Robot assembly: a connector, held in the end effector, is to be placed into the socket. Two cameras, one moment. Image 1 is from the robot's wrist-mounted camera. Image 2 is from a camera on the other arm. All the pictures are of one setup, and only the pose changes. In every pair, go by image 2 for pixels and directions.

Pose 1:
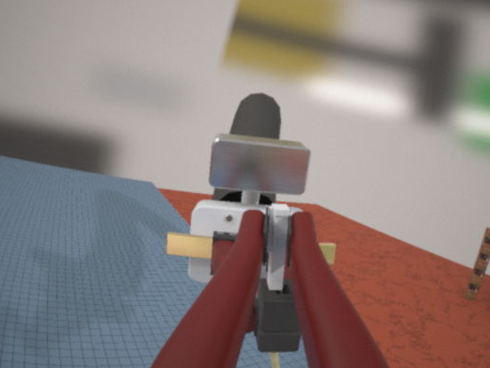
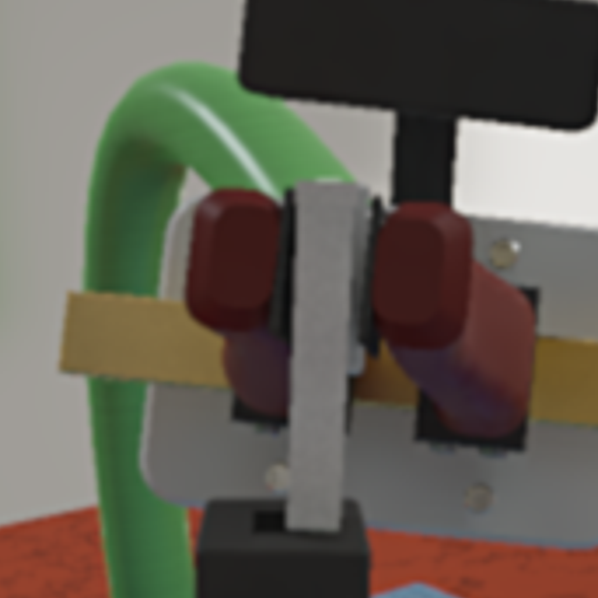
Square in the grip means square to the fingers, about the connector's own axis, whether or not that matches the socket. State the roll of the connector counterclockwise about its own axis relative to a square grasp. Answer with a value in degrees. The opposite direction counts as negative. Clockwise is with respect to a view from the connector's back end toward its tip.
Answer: 8.4
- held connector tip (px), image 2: (312,520)

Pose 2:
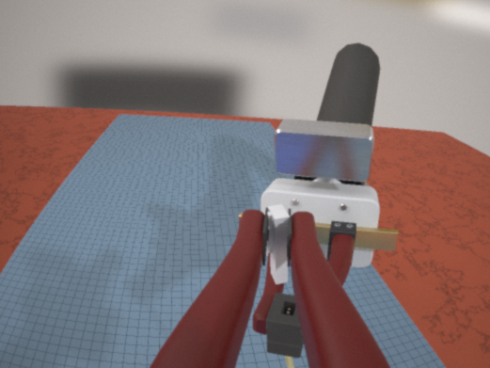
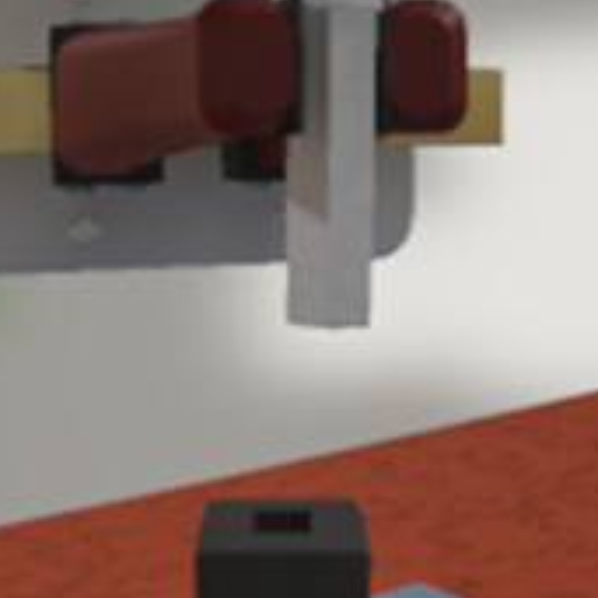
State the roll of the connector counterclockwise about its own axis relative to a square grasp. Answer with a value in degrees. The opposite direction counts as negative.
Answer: 17.8
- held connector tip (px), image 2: (327,326)

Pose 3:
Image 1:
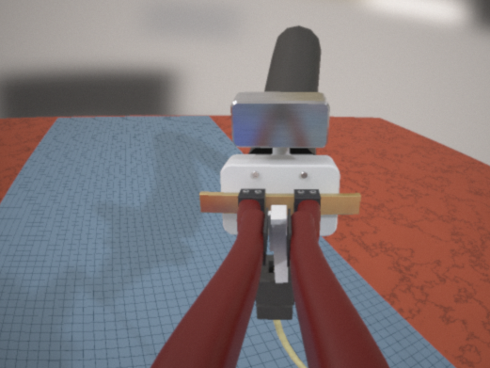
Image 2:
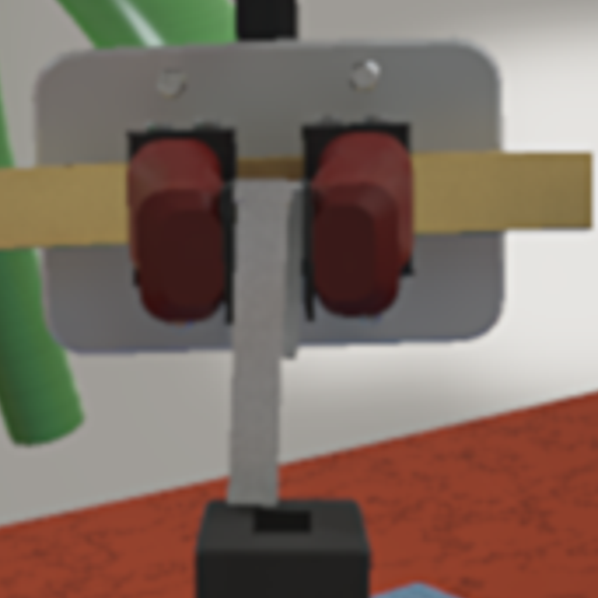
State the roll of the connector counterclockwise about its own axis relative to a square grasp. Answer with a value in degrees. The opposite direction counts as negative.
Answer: 0.2
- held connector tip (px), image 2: (252,499)
